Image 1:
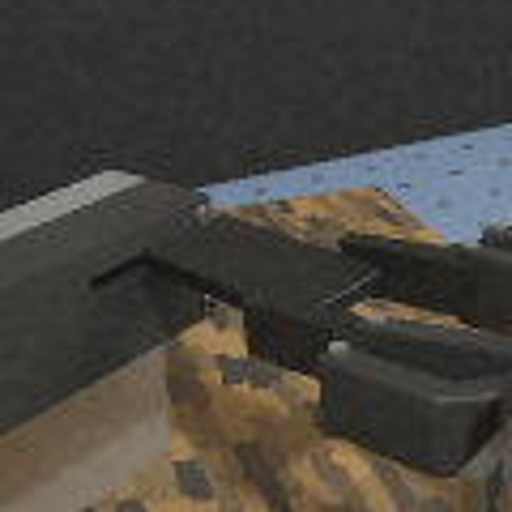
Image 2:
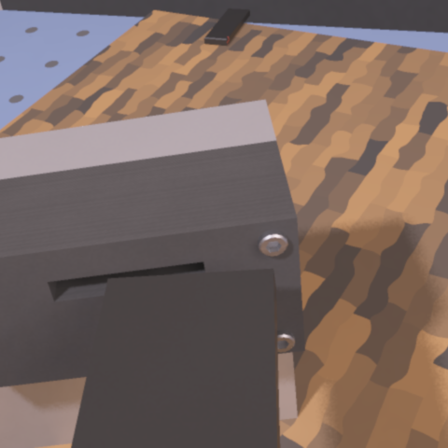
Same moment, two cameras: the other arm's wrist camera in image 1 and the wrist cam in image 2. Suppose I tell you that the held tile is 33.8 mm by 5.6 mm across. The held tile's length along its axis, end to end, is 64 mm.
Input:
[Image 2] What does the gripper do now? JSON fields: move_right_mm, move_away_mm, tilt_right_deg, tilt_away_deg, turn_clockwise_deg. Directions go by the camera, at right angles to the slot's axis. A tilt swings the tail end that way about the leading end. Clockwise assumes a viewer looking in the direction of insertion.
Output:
{"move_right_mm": -13.5, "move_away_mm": 8.4, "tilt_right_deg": 7, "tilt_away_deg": -1, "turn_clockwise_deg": 2}
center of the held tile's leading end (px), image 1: (184, 239)
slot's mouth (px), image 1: (132, 268)
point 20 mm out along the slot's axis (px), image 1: (181, 284)
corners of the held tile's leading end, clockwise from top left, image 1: (140, 250), (224, 213), (225, 229), (142, 267)
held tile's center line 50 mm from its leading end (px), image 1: (305, 286)
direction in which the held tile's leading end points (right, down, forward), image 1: [-0.64, -0.23, 0.73]
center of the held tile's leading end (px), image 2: (191, 282)
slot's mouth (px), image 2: (127, 282)
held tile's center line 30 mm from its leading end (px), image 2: (178, 410)
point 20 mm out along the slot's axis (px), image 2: (126, 354)
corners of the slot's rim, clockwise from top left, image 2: (47, 282), (203, 261), (207, 282), (54, 301)
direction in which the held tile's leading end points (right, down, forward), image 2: [0.11, -0.61, 0.78]
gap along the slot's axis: 9.0 mm
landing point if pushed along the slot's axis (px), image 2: (188, 252)
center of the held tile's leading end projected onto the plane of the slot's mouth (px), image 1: (162, 233)

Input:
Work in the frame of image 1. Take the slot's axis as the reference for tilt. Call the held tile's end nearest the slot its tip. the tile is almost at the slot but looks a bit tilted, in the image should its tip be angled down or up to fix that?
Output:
its tip should be angled down.

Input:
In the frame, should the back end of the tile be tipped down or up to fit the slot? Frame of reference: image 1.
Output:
up
